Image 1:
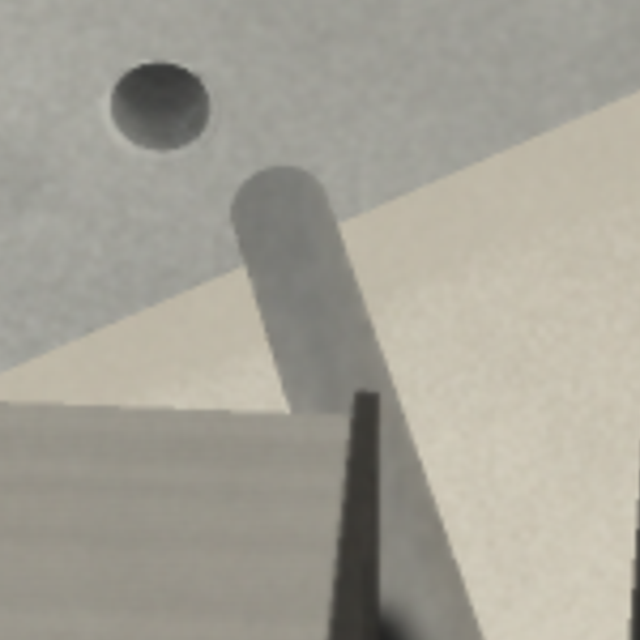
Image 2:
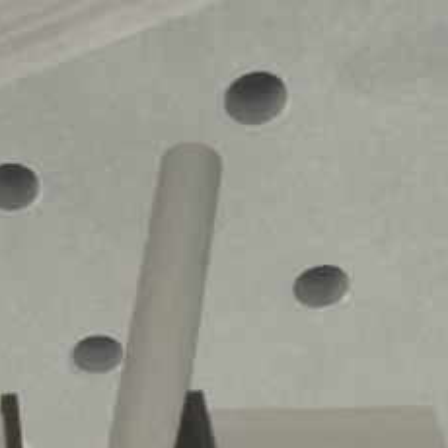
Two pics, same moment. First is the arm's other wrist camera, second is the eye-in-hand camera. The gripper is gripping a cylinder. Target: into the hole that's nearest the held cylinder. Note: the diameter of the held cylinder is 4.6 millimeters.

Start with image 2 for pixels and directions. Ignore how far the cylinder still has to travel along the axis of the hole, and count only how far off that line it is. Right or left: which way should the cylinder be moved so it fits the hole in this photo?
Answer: right
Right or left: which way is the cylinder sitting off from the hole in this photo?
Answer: left
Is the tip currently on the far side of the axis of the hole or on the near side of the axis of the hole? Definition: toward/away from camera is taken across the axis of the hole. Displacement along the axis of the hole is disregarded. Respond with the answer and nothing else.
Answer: near side
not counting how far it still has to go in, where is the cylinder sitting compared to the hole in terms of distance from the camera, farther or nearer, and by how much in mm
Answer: nearer, 1.7 mm
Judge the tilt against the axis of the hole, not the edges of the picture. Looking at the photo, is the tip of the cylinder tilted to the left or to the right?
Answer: To the right.
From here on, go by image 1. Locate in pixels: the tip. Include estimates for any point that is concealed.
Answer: (279, 209)
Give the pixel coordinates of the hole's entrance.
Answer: (160, 111)
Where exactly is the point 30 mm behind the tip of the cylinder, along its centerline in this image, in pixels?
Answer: (408, 601)
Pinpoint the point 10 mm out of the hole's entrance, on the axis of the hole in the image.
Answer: (156, 220)
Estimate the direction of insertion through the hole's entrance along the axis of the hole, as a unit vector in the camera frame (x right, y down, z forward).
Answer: [-0.06, -0.63, 0.77]
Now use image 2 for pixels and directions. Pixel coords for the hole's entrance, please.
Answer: (256, 102)
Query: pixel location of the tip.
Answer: (190, 167)
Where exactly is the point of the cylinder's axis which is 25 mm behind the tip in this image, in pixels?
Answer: (151, 404)
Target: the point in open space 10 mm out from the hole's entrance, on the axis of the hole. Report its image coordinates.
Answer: (267, 182)
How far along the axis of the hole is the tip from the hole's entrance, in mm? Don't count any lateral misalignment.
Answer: 8.8 mm
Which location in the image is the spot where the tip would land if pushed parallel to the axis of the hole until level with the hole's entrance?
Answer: (184, 97)
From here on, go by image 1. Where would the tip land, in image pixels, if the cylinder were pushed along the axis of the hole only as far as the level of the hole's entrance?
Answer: (277, 114)
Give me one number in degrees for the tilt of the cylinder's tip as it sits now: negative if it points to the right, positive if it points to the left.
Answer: +9°
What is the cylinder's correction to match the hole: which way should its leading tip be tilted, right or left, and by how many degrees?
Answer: Right, 9 degrees
